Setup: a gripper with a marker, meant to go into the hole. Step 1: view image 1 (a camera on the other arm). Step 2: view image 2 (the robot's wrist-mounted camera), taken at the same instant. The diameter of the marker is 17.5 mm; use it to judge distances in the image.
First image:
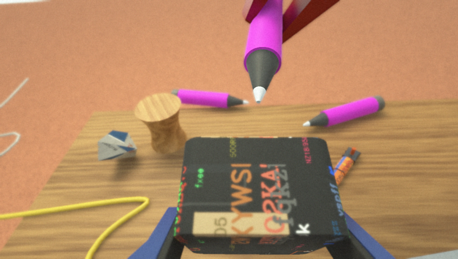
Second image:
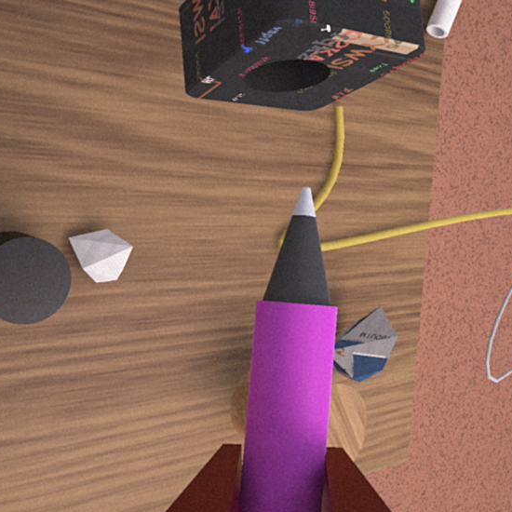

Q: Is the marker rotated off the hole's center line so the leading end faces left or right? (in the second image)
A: right
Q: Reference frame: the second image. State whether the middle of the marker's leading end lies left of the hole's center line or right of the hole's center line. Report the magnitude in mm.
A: right, 2.0 mm
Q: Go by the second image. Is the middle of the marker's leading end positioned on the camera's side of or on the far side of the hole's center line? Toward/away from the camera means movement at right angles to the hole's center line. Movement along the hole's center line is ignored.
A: camera's side
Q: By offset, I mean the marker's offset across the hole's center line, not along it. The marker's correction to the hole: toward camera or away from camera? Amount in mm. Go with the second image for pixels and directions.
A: Away from camera, 5.3 mm.
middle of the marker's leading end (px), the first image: [258, 102]
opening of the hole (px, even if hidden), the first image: [256, 170]
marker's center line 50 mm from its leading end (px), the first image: [265, 35]
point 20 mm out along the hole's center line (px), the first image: [254, 124]
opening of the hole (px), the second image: [287, 76]
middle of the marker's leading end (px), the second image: [306, 188]
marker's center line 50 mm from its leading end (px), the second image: [287, 419]
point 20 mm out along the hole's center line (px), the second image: [294, 162]
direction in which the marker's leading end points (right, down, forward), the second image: [0.08, -0.99, 0.06]
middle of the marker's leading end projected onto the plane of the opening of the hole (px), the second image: [295, 67]
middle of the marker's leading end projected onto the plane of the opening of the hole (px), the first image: [263, 164]
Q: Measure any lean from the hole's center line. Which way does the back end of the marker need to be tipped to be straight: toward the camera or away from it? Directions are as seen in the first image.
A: The back end needs to be tipped toward the camera.
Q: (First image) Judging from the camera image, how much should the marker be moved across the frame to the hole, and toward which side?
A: 2.3 mm toward the left
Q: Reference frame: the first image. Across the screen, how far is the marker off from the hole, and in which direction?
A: 2.3 mm to the right
